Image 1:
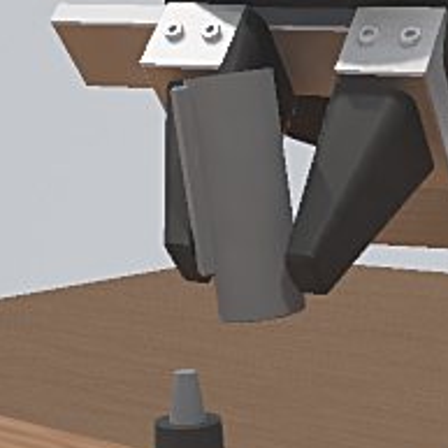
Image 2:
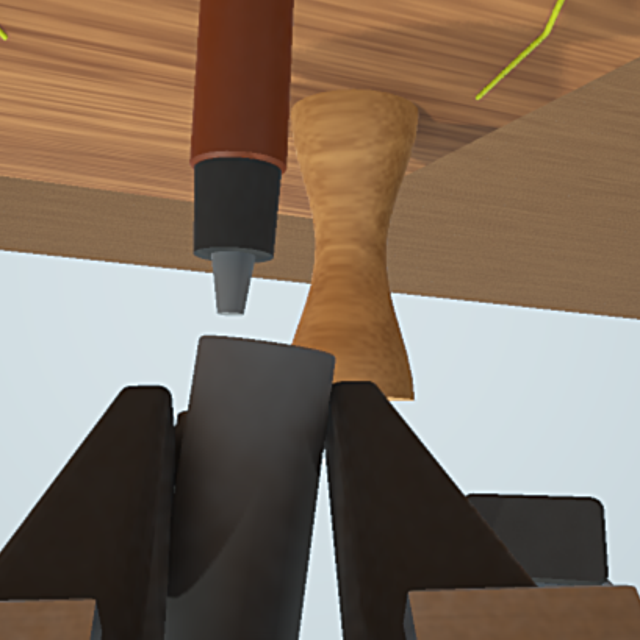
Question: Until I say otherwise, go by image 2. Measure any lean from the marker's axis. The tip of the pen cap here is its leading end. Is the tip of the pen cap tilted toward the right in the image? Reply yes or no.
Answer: yes
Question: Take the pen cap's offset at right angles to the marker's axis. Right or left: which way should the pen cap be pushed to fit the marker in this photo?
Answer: It should be pushed to the left.
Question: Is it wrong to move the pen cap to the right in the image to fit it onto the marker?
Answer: Yes
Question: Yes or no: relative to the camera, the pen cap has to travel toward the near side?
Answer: No
